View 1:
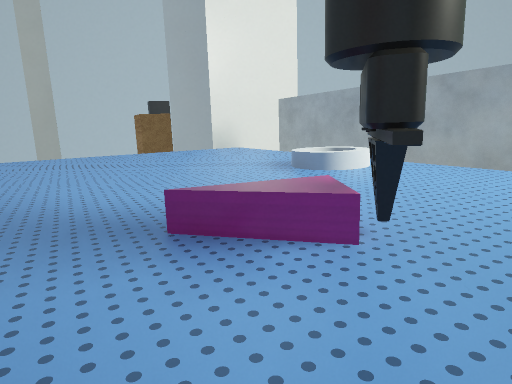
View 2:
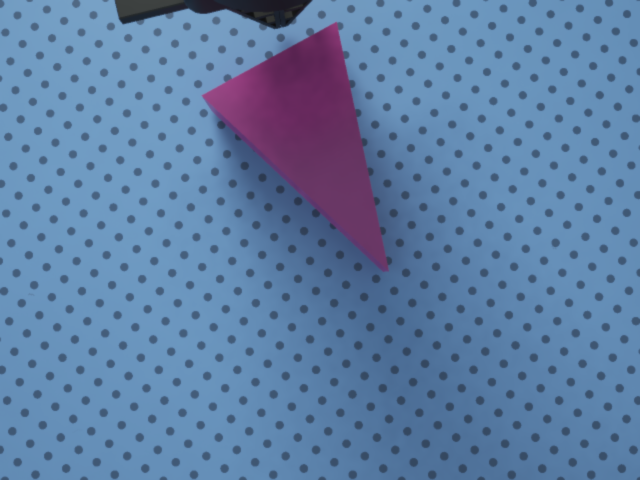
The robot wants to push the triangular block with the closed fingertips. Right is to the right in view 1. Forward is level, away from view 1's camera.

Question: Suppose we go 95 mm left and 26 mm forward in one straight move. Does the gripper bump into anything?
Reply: Yes
